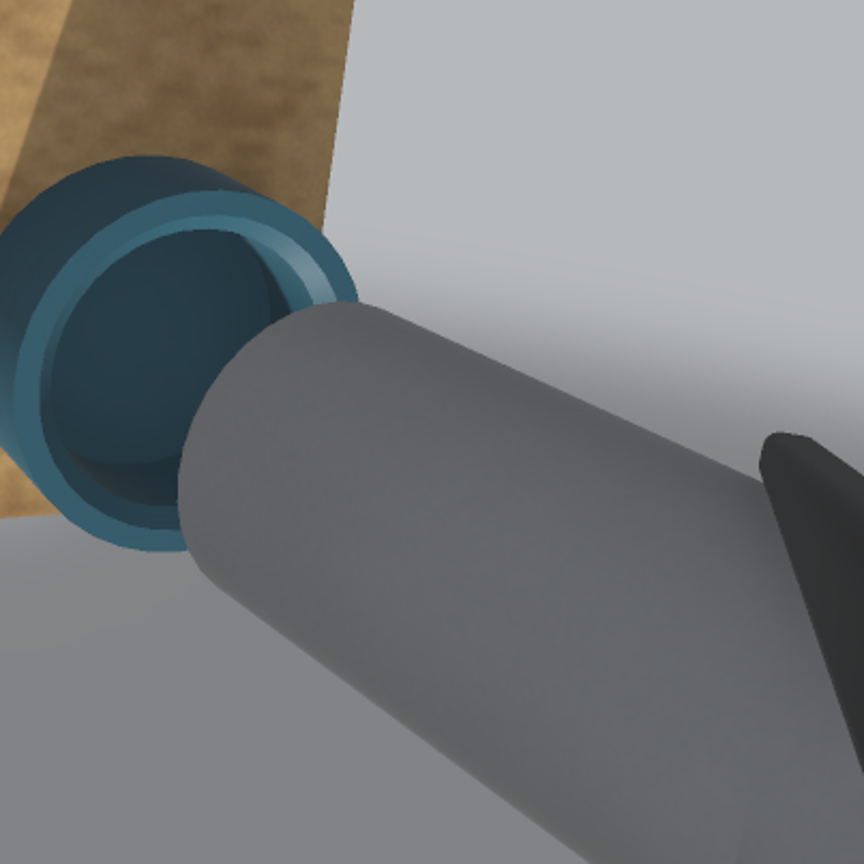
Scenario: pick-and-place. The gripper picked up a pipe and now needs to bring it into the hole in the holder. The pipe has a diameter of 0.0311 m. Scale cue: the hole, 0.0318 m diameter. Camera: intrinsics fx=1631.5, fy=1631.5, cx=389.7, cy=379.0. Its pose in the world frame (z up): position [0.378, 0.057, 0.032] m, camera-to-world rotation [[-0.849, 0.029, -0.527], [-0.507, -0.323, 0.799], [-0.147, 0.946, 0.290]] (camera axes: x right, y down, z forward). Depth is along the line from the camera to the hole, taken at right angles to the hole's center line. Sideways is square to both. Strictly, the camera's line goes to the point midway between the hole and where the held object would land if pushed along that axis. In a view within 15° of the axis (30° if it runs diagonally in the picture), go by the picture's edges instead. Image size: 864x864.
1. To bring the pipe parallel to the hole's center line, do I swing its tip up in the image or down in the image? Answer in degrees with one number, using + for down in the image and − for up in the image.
-4.8
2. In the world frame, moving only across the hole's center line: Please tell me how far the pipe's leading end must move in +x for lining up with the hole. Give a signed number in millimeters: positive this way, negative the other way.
1.4
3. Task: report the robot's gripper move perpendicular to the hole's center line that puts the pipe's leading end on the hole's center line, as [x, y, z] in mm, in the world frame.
[1.4, 0.0, 0.1]
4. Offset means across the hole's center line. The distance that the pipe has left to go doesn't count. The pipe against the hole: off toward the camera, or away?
away
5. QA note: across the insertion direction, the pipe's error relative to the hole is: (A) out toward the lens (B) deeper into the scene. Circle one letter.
B
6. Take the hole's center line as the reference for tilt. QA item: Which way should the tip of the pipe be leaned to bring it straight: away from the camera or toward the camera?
The tip should be leaned 6.4° away from the camera.
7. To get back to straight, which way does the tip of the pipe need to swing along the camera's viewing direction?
Away from the camera
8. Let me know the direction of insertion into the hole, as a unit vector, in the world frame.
[0.00, 1.00, 0.00]
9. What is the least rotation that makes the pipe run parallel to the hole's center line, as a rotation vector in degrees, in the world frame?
[0, 0, 8]
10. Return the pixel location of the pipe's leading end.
(316, 456)
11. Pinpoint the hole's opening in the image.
(199, 377)
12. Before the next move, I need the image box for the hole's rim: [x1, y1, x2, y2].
[57, 234, 328, 513]
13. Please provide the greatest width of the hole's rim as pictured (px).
295
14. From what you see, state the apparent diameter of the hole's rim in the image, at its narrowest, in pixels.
252
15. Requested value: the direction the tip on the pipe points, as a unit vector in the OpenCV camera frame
[-0.62, -0.31, 0.72]
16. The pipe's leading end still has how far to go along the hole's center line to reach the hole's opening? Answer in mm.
24.1 mm
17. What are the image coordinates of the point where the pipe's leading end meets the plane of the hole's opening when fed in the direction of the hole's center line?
(211, 376)
